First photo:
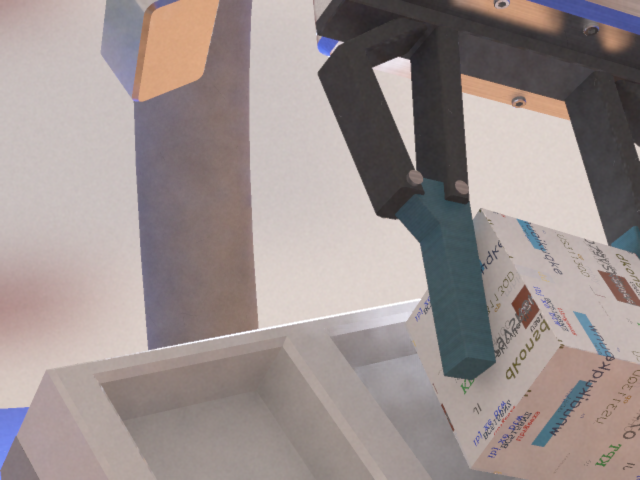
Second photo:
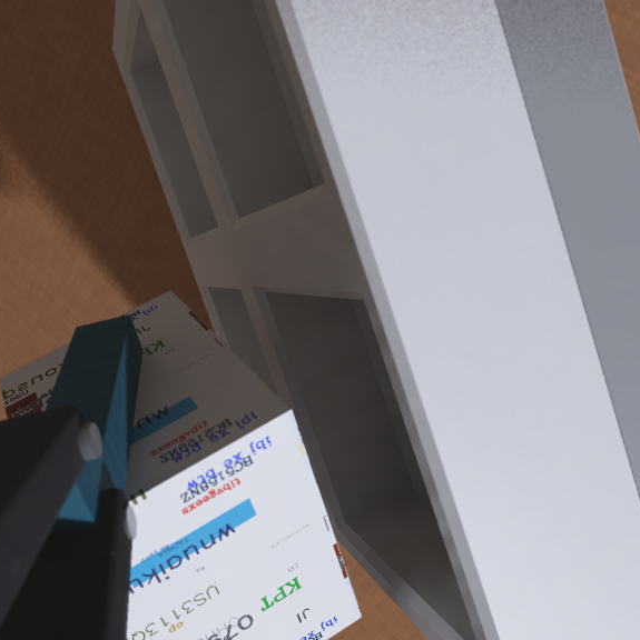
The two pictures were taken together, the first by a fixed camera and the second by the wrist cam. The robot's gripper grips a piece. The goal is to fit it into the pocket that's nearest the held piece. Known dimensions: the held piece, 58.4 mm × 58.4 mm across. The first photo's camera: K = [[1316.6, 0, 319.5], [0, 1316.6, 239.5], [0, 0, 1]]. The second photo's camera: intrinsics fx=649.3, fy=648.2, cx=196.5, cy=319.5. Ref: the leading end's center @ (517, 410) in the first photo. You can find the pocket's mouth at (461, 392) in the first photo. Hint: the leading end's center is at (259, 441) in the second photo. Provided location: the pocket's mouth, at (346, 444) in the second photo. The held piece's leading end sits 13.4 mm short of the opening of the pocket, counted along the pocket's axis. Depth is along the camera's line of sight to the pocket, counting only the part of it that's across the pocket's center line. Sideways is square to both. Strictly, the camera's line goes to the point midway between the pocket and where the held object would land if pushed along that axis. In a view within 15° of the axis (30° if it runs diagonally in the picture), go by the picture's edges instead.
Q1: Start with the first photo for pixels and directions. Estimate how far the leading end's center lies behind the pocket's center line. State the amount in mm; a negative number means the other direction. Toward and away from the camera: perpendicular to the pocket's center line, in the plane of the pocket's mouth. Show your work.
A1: The first photo: leading end at (517, 410), pocket at (461, 392)
The second photo: leading end at (259, 441), pocket at (346, 444)
Let g be the gap along the axis, d the offset away from the first photo's camera, and s the offset to the right in the first photo
s ≈ 16.1 mm
In the first photo it looks 5.3 mm out along the axis: 0.8 g + 0.6 d - 0.02 s = 5.3
In the second photo it looks -7.8 mm across the axis (down is positive): 1.0 d + 0.04 s = -7.8
Solving: g = 13.4 mm, d = -8.4 mm
So: -8.4

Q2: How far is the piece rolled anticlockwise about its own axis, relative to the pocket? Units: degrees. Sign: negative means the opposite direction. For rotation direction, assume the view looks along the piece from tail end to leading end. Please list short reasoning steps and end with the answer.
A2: Across its leading end, its midline runs from (434, 393) to (593, 426)
Matched to the pocket, that would run from (454, 422) to (573, 399)
So it's rolled about 23° clockwise
So: -23

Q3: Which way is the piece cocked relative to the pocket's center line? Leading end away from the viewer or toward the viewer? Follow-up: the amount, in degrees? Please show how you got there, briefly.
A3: If it were straight, the piece would be seen about 54° from end-on
It's seen about 61° from end-on
Its tail end leans 61 - 54 = 7° away from the viewer, so its leading end points toward the viewer
So: 7 degrees toward

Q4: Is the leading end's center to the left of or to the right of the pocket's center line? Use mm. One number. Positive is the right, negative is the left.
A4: 16.1
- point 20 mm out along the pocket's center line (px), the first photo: (493, 348)
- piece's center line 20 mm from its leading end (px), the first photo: (553, 360)
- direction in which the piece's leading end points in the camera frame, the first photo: [-0.45, 0.77, 0.46]
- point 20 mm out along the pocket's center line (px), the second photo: (254, 483)
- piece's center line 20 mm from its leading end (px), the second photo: (181, 486)
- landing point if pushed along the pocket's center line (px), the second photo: (314, 419)
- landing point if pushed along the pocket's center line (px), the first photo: (494, 439)
